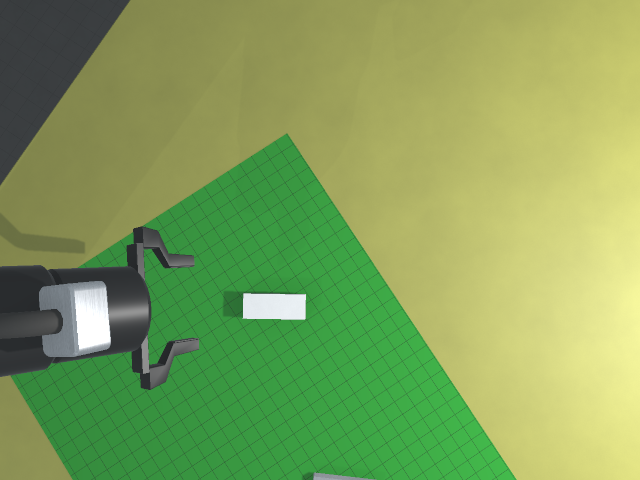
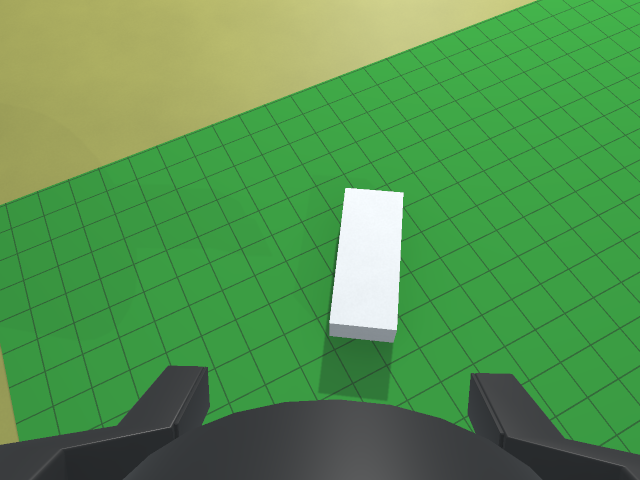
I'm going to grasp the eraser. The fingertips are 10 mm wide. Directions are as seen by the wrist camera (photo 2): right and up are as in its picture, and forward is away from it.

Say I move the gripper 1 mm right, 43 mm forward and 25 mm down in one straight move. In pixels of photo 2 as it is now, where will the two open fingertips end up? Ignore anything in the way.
[243, 429] and [432, 434]

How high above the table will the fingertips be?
10 mm

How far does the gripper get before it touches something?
All the way
